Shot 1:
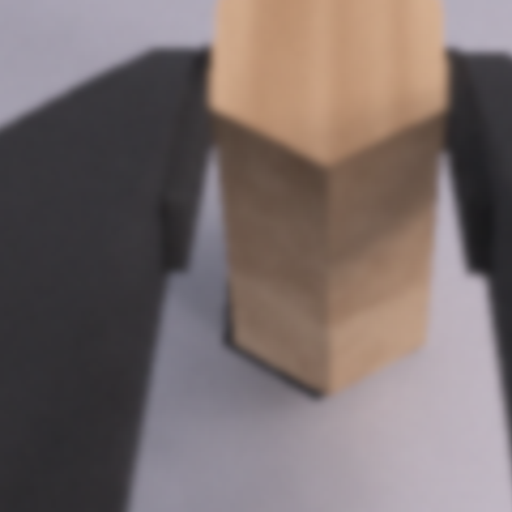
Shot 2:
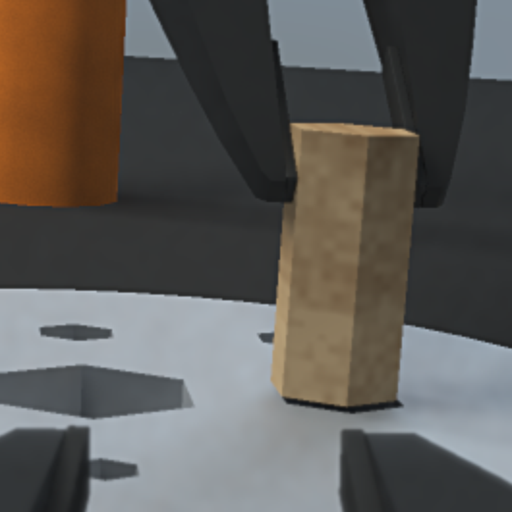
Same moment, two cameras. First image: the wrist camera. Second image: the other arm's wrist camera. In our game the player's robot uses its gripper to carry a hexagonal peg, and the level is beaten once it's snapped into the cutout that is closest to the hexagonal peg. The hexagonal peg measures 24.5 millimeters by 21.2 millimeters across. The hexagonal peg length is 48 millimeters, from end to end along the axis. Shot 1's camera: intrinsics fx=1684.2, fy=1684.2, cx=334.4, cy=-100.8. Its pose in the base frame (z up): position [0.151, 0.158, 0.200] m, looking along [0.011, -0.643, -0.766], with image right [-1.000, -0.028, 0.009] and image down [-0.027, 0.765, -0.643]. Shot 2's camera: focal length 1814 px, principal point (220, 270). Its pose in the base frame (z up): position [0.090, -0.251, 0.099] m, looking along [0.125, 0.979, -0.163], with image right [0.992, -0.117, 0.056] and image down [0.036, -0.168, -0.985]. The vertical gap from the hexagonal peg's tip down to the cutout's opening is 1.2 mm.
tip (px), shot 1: (331, 293)
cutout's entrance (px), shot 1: (320, 297)
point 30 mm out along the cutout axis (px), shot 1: (321, 159)
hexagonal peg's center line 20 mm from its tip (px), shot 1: (330, 205)
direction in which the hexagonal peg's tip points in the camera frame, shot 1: [0.00, 0.64, 0.77]
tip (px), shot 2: (332, 390)
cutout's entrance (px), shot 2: (339, 397)
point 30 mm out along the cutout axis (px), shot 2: (350, 236)
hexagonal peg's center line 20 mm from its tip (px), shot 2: (341, 283)
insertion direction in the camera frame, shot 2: [-0.06, 0.99, 0.16]
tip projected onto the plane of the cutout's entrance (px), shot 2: (332, 396)
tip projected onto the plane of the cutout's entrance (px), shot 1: (331, 298)

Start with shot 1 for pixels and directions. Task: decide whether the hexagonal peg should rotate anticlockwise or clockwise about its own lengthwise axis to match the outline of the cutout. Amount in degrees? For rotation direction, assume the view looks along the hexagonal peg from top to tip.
1 degree clockwise

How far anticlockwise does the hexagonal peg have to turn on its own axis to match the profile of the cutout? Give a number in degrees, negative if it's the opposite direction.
-1

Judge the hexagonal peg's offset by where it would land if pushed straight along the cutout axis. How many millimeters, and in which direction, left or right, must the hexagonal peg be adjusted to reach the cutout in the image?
1.3 mm, left

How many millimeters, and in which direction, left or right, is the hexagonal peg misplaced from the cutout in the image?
1.3 mm, right
